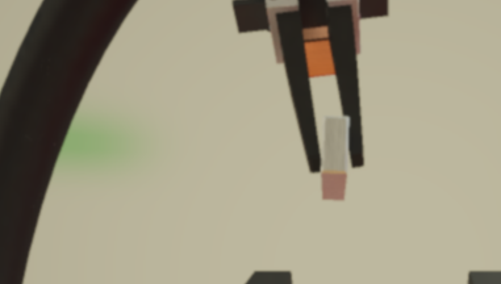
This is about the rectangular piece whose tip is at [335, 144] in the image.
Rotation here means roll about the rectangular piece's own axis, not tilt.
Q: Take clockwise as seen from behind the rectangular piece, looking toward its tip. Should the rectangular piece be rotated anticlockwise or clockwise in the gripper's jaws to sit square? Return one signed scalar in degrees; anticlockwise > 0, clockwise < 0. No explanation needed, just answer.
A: -10
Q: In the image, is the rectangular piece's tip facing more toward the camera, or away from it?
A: Toward
